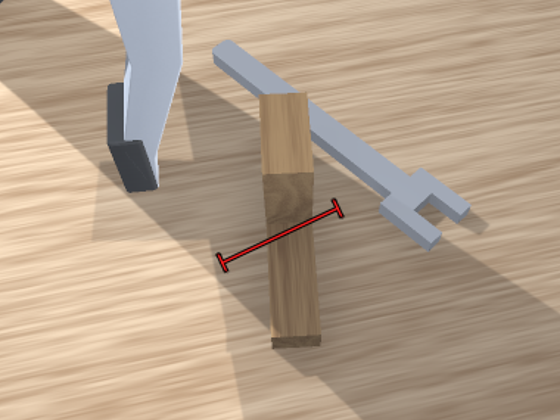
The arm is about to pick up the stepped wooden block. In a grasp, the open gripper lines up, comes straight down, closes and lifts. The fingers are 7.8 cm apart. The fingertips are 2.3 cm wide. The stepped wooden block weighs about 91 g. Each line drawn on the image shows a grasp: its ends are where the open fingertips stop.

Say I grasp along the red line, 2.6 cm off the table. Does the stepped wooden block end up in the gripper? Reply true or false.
false
